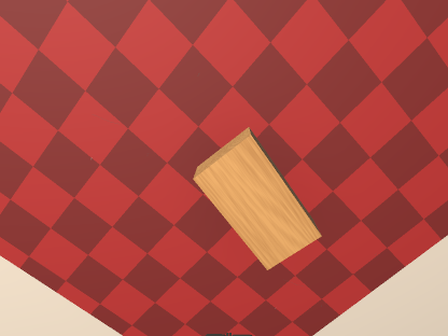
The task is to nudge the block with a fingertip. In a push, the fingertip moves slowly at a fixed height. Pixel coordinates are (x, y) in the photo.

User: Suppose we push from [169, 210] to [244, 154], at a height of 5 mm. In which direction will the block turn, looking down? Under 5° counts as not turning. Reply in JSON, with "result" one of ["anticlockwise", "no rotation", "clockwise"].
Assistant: {"result": "clockwise"}
